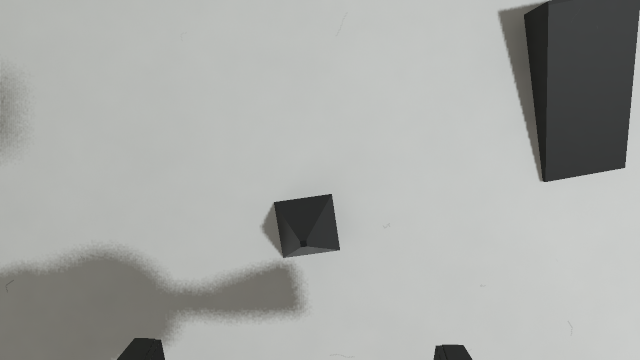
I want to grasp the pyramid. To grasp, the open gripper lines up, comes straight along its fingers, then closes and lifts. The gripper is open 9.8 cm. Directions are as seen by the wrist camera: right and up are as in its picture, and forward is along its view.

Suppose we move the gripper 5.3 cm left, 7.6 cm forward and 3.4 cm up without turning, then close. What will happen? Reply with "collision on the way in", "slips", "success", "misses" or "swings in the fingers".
collision on the way in
